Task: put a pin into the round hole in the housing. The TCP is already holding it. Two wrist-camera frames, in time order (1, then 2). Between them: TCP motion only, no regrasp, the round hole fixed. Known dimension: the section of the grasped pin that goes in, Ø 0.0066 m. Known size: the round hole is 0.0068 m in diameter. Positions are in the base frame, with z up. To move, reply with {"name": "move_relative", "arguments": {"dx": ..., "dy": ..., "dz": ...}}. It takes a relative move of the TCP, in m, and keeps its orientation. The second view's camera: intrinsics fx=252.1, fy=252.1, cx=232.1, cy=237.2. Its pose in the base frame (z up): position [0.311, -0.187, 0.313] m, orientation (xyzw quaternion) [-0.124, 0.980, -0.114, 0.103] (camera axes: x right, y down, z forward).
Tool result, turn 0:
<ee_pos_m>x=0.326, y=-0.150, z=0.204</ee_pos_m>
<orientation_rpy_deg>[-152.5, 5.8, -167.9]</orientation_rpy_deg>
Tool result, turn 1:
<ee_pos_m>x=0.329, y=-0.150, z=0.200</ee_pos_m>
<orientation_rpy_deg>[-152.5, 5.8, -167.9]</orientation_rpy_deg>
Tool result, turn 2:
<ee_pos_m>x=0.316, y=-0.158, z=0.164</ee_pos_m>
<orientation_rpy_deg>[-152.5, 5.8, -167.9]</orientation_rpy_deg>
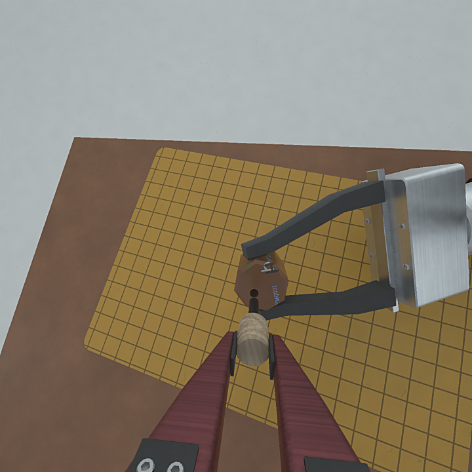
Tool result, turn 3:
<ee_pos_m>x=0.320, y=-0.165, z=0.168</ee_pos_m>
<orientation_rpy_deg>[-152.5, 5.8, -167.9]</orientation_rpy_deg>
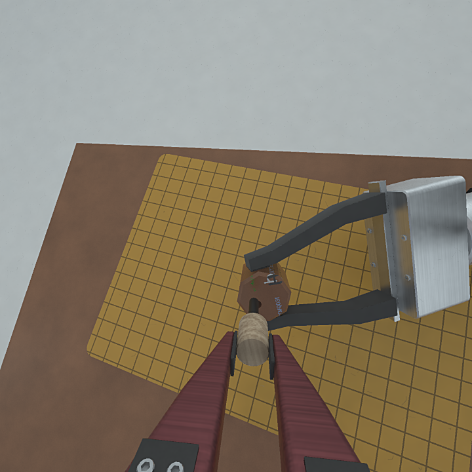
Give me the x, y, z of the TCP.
x=0.320, y=-0.165, z=0.168
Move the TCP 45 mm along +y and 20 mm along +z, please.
{"name": "move_relative", "arguments": {"dx": 0.000, "dy": 0.045, "dz": 0.020}}
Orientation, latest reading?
[-152.5, 5.8, -167.9]
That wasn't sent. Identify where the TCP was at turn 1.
x=0.329, y=-0.150, z=0.200
